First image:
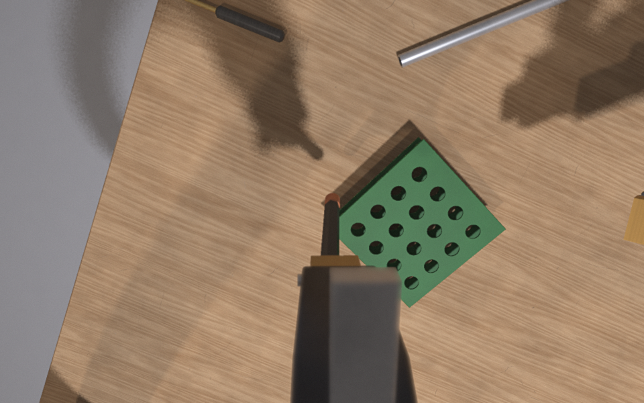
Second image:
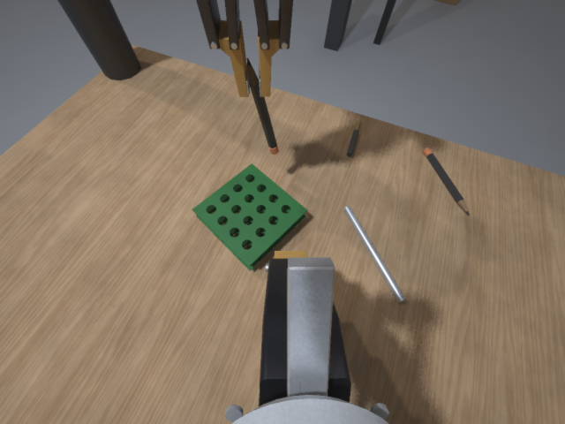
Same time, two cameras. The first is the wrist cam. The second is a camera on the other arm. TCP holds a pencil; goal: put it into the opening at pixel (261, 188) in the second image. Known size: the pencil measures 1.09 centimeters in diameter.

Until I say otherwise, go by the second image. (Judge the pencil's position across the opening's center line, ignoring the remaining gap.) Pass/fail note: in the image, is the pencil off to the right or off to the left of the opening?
Off to the right

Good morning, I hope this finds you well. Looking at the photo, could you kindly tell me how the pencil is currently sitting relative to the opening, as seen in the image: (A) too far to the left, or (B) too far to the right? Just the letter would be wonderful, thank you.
B

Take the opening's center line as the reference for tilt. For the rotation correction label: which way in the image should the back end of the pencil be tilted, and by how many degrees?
Right, 11.3°

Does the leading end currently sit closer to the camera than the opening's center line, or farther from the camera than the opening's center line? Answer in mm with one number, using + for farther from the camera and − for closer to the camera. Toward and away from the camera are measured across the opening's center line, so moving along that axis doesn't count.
37

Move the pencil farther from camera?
No
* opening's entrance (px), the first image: (377, 211)
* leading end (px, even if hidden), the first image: (332, 199)
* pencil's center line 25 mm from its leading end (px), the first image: (331, 215)
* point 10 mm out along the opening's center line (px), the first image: (379, 215)
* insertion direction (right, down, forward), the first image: [0.03, -0.25, 0.97]
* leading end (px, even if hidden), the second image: (274, 151)
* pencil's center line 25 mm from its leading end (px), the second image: (270, 138)
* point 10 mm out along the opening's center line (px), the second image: (261, 184)
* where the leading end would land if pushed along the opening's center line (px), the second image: (274, 165)
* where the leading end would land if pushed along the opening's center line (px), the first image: (332, 190)

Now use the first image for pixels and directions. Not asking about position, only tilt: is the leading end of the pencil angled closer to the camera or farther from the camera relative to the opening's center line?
closer
